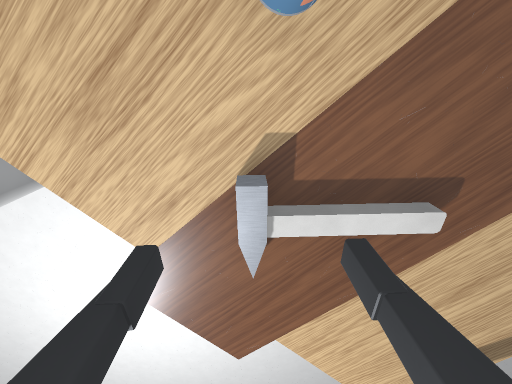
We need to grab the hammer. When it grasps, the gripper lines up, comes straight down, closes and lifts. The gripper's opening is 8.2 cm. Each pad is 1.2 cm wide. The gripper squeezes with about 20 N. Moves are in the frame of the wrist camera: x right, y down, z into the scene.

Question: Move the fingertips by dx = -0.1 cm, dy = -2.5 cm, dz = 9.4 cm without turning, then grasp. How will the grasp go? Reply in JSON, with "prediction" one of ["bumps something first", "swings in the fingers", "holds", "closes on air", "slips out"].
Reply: {"prediction": "holds"}

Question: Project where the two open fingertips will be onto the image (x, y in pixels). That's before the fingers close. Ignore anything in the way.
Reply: [207, 196] and [298, 193]

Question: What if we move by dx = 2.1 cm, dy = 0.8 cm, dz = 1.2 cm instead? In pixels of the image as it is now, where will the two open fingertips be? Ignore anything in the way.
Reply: [214, 265] and [374, 260]

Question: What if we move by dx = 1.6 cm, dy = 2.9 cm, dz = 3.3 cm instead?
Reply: [211, 288] and [345, 283]

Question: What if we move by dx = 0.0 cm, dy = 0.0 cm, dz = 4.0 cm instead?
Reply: [188, 237] and [316, 233]

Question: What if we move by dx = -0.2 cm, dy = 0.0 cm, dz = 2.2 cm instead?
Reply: [175, 244] and [322, 240]

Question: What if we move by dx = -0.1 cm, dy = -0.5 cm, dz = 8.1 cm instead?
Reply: [203, 221] and [301, 218]

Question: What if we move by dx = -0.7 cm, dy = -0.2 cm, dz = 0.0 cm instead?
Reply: [146, 253] and [327, 247]

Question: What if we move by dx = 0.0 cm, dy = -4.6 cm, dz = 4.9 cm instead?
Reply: [193, 167] and [313, 164]

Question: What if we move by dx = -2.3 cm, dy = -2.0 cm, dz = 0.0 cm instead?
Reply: [109, 212] and [291, 207]
